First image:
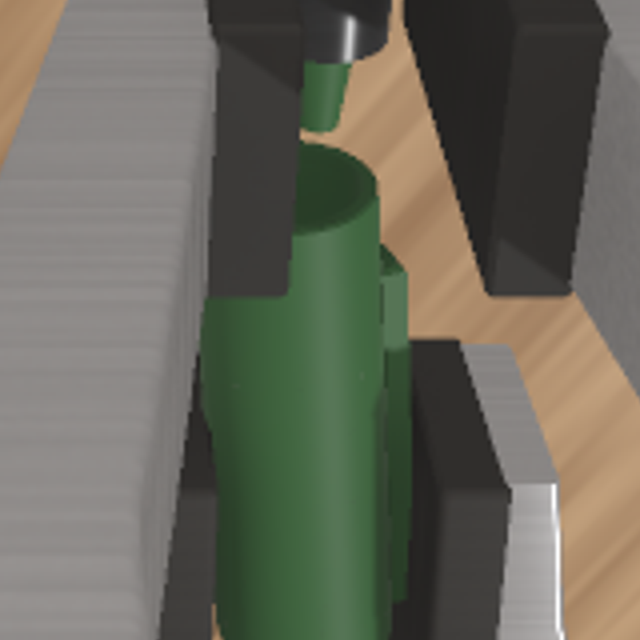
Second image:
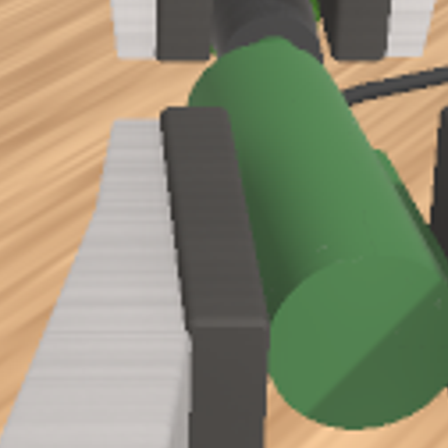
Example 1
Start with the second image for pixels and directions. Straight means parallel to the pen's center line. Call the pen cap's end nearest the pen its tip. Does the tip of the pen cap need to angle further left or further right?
Further right
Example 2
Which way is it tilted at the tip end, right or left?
left
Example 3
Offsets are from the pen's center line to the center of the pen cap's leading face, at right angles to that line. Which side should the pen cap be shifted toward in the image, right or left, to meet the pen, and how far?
Right, 2.7 mm
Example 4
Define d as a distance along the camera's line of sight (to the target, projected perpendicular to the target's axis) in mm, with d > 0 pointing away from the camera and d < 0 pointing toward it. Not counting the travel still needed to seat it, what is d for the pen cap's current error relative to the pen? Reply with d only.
-1.0
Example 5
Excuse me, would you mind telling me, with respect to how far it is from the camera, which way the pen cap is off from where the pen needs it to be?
Too near the camera
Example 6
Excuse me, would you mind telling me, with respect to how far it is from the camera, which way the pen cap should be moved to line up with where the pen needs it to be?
Farther from the camera
